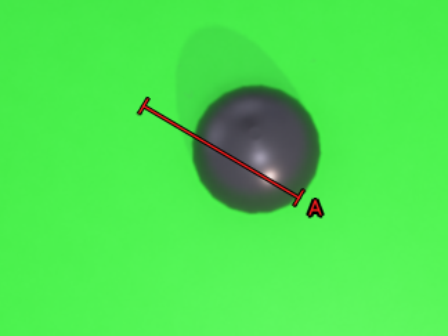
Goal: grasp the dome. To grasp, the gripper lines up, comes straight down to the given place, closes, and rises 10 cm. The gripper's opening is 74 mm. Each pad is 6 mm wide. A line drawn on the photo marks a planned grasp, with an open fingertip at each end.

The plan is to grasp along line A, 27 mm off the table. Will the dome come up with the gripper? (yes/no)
no
